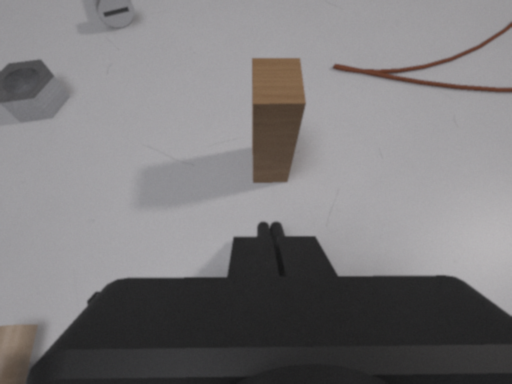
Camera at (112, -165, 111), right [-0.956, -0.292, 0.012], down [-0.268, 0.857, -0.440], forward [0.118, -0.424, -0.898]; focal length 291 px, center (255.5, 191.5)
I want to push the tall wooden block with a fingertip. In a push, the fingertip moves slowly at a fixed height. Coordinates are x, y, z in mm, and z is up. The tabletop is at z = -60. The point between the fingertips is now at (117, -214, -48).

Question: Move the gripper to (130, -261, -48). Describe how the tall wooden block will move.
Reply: It slides along with almost no turn.

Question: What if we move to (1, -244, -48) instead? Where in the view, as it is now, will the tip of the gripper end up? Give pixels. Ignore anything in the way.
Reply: (484, 247)

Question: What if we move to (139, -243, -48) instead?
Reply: (247, 183)
